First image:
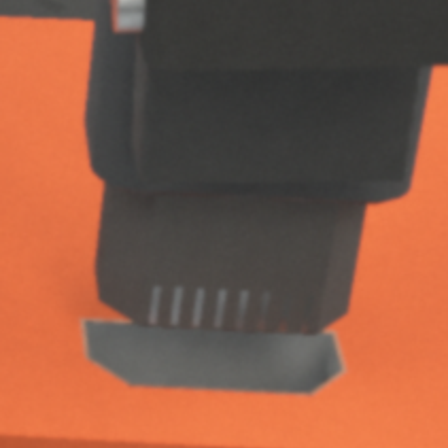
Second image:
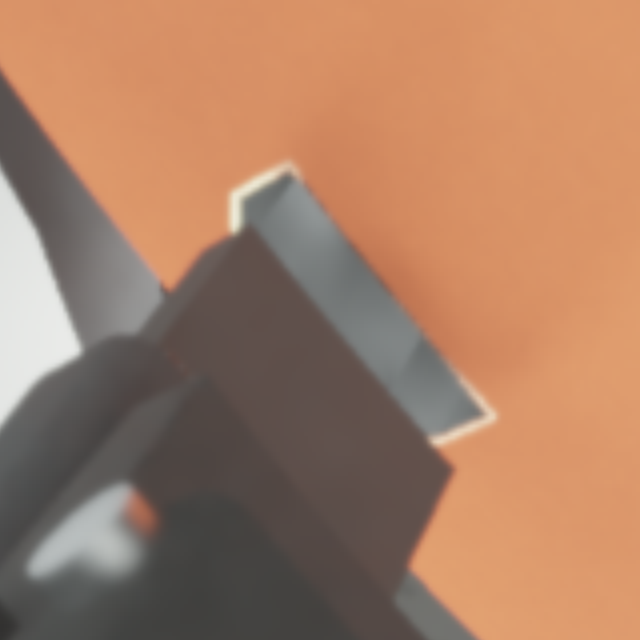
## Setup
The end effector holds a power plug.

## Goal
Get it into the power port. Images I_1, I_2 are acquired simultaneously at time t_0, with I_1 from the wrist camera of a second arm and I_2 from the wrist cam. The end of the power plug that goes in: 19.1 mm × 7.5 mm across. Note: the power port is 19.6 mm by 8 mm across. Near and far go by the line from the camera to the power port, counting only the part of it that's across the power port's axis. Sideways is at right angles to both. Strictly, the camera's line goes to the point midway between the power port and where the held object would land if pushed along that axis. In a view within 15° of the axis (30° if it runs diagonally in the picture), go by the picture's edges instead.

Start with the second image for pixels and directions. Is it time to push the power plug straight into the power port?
Yes. It's lined up and straight, so guide it straight in.
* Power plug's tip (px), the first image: (221,304)
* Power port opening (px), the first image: (214,357)
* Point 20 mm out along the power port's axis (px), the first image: (244,142)
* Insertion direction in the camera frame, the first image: [-0.01, 0.88, 0.48]
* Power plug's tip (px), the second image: (314,367)
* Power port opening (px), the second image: (347,317)
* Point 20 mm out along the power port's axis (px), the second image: (212,532)
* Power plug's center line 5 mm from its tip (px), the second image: (281,419)
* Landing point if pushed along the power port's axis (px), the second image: (346,317)
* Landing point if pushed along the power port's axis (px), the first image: (213,357)
